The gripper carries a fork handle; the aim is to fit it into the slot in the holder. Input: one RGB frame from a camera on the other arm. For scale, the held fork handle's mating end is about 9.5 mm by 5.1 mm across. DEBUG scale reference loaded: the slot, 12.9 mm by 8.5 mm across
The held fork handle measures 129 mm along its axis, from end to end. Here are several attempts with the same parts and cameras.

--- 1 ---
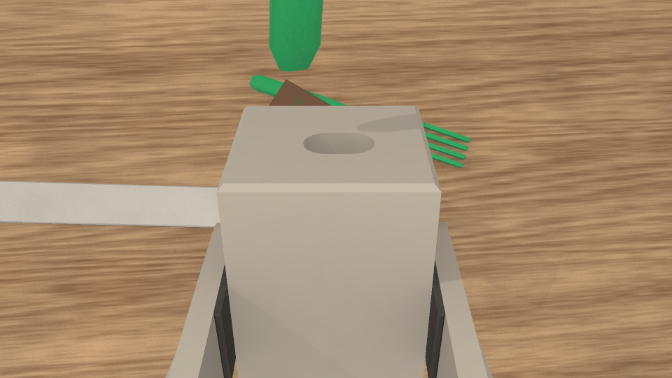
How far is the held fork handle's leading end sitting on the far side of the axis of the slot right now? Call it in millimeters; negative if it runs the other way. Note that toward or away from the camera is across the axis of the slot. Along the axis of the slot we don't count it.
+4
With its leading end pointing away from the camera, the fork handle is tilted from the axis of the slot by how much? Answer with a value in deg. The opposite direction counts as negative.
0
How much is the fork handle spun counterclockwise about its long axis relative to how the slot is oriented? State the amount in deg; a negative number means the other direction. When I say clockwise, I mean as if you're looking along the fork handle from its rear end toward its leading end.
+34
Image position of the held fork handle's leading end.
(293, 67)
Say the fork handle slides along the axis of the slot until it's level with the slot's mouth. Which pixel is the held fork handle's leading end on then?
(296, 133)
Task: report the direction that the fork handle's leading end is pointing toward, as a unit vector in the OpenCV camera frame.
[-0.08, 0.86, 0.51]
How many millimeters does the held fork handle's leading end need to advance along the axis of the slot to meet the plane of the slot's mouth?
13 mm

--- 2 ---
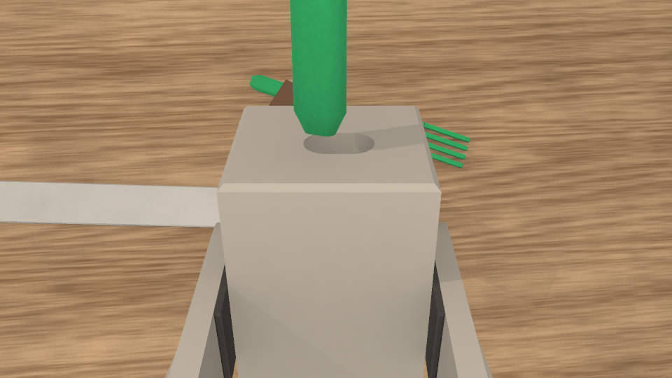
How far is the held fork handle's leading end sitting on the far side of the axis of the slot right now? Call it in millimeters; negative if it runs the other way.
-2
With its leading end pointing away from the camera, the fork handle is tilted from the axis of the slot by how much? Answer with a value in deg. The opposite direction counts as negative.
-4
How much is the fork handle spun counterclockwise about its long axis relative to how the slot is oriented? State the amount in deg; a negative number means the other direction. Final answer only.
-21
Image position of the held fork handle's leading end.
(320, 132)
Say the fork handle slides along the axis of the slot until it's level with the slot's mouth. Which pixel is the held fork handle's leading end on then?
(320, 147)
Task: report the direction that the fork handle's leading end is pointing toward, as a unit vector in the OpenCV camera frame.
[0.00, 0.89, 0.45]
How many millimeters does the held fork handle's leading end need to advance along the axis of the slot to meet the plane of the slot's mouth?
3 mm

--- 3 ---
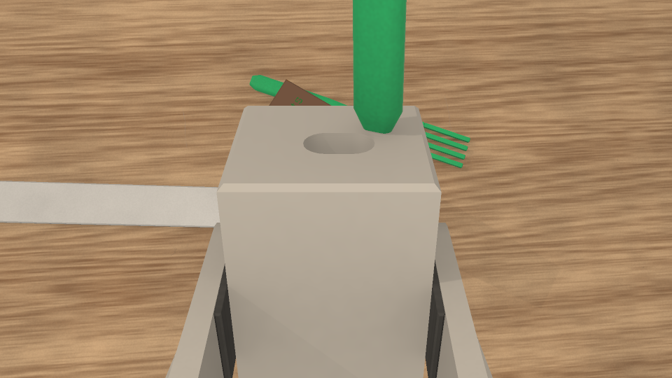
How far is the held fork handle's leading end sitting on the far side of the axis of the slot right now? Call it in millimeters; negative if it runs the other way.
+6
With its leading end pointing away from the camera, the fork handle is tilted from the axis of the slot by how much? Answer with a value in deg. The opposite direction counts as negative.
0
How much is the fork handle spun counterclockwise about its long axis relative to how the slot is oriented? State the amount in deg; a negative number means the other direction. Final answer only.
-28
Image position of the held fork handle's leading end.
(377, 128)
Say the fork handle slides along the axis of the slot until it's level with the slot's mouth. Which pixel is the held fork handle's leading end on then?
(377, 129)
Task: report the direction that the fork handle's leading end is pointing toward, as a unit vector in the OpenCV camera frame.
[0.02, 0.86, 0.51]
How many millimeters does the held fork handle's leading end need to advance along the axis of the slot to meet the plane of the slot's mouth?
0 mm

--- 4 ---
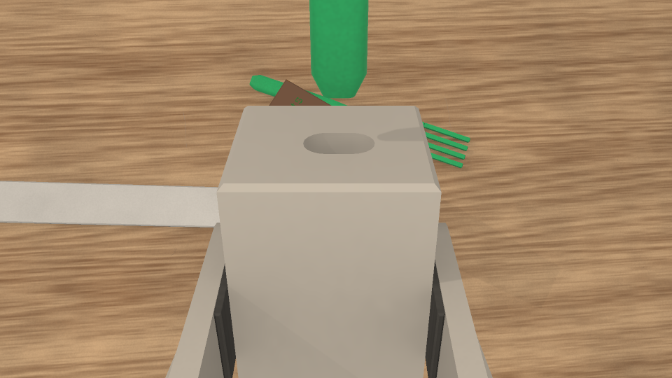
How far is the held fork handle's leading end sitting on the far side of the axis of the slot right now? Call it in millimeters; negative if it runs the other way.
0
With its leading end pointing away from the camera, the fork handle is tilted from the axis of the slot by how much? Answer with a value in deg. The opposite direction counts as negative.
0
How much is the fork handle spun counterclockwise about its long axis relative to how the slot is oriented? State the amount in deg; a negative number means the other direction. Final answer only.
0
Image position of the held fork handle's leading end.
(339, 94)
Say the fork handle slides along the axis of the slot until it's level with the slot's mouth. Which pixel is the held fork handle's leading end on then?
(339, 143)
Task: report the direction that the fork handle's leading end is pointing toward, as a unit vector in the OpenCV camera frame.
[0.00, 0.86, 0.51]
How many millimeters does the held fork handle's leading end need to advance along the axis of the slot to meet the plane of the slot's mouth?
9 mm

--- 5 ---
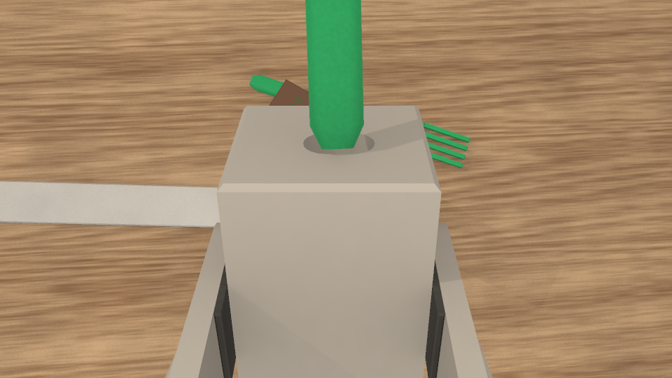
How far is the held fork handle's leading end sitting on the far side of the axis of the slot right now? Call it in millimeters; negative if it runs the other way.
-4
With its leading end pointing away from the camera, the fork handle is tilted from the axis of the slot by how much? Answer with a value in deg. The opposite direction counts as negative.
-22
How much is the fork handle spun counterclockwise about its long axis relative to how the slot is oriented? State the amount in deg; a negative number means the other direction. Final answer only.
+8
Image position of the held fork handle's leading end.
(337, 148)
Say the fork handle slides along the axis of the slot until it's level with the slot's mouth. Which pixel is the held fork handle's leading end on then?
(337, 152)
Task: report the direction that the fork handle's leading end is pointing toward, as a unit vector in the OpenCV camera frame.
[0.03, 0.99, 0.16]
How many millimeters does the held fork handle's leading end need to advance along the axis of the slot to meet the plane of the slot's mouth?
1 mm

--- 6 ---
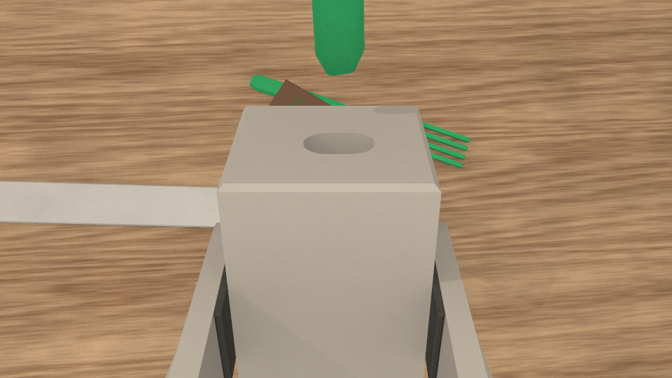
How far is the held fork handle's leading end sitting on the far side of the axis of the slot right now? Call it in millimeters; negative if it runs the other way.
+13
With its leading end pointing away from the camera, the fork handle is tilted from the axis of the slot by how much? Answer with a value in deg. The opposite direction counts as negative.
+5
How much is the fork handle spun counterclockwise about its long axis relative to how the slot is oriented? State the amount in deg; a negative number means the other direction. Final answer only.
+17
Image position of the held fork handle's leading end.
(340, 71)
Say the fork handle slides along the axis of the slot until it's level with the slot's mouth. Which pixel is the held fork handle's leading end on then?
(340, 114)
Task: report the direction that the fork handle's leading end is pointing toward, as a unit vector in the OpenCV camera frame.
[0.04, 0.81, 0.58]
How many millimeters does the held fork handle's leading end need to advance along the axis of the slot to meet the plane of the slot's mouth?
9 mm
